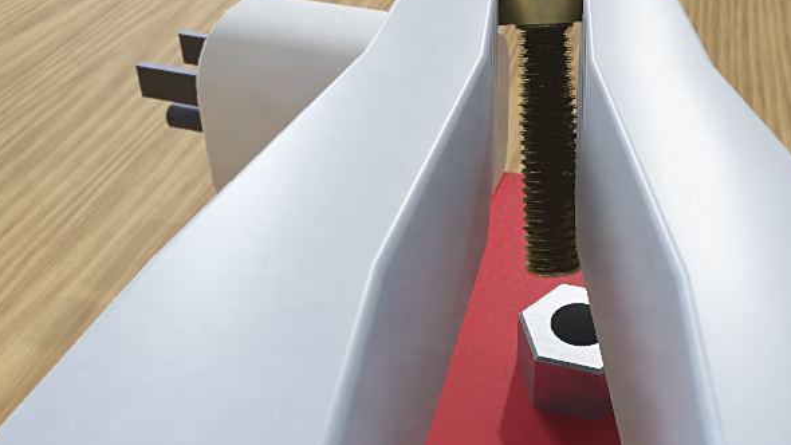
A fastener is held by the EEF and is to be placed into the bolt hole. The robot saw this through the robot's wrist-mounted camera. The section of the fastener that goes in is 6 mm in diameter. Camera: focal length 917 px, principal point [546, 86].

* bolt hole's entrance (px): [580, 323]
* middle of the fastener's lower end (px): [554, 270]
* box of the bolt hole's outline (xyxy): [550, 302, 610, 346]
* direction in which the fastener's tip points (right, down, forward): [0.04, 1.00, 0.07]
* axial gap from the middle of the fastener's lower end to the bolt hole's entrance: 8 mm
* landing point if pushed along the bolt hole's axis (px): [551, 325]
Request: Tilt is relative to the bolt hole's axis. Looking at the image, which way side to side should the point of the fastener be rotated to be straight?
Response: Left
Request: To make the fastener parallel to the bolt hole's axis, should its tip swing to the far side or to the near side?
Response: far side
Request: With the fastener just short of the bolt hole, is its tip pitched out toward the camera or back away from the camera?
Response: Out toward the camera
